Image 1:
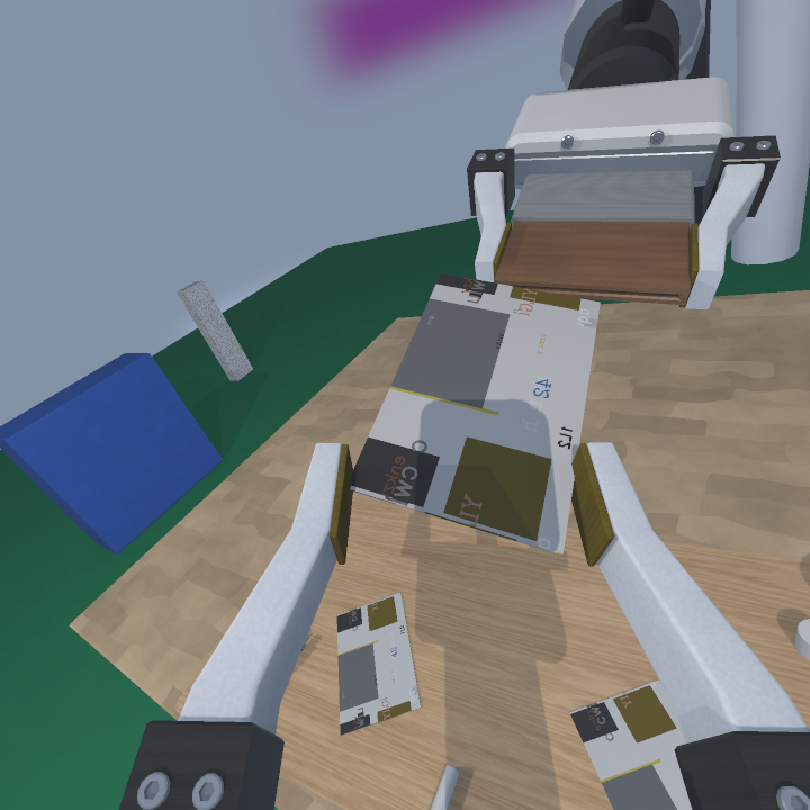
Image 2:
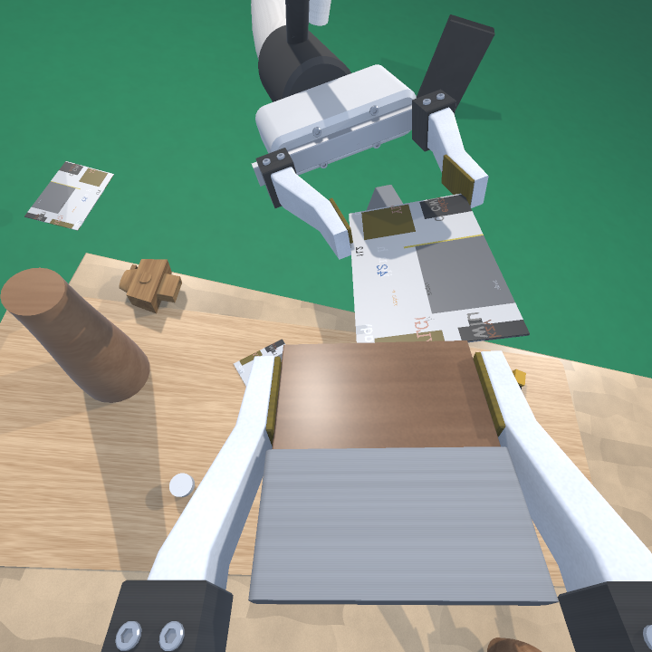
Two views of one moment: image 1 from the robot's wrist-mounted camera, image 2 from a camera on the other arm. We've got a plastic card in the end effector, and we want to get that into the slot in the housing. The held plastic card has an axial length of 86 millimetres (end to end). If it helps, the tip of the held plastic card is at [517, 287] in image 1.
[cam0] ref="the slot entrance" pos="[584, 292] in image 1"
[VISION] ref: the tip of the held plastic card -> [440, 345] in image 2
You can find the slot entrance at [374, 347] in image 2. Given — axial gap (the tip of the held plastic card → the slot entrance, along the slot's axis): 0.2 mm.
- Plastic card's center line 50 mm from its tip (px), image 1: [483, 403]
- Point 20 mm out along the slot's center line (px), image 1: [576, 335]
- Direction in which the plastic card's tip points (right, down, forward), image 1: [0.32, -0.79, 0.53]
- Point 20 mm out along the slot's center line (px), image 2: [369, 304]
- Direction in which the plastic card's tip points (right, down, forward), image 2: [-0.01, 0.75, -0.66]
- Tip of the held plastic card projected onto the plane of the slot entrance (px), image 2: [440, 345]
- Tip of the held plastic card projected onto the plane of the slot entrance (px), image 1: [517, 287]

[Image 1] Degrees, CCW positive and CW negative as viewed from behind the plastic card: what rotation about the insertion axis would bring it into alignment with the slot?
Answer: 9°

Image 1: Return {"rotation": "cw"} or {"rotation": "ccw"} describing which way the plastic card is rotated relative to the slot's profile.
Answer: {"rotation": "cw"}

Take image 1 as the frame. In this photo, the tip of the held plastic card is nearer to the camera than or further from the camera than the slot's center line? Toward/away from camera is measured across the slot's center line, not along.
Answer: Further

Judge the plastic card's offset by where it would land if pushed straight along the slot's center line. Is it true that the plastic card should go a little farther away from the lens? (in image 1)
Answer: No

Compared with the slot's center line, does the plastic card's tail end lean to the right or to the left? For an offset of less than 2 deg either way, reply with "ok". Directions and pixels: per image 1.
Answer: ok

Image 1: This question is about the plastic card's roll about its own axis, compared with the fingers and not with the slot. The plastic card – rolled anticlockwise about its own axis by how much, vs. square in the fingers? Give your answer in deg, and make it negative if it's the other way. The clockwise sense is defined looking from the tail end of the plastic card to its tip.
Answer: 1
